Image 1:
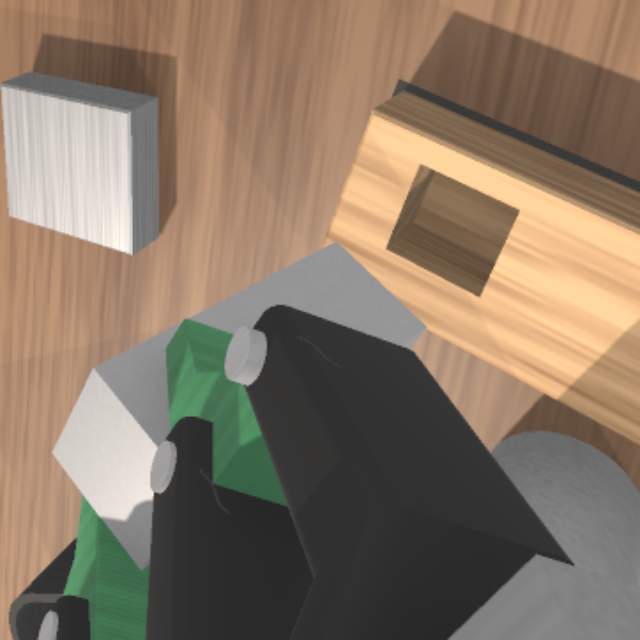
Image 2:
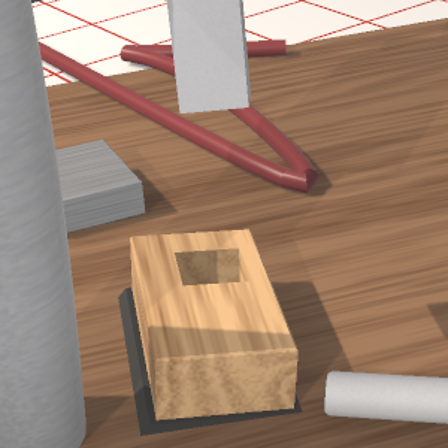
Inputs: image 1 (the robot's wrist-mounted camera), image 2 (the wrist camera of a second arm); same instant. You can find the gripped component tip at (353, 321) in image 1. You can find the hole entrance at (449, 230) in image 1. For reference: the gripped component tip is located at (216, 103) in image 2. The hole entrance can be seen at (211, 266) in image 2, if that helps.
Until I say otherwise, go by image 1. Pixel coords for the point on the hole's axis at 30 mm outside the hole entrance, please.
(392, 292)

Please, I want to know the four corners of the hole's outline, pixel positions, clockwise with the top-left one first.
(420, 163), (520, 210), (479, 297), (385, 248)

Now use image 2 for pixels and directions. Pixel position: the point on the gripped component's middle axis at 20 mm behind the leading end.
(207, 15)

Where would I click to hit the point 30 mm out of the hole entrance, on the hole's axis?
(213, 160)

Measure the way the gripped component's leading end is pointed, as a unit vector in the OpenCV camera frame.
[0.10, 0.88, 0.47]

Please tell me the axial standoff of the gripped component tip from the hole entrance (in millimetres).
44 mm

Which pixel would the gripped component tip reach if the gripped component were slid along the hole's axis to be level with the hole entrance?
(214, 264)

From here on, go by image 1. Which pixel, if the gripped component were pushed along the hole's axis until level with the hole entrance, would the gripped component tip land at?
(445, 223)

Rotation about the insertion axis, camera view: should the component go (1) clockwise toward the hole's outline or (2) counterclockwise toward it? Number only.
2

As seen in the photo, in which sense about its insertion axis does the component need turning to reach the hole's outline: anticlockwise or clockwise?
anticlockwise

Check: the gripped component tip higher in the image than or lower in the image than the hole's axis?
higher

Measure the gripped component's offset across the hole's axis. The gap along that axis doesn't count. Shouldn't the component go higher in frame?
No

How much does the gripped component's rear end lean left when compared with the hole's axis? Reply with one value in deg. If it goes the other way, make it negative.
12

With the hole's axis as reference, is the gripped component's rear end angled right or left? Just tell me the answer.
left
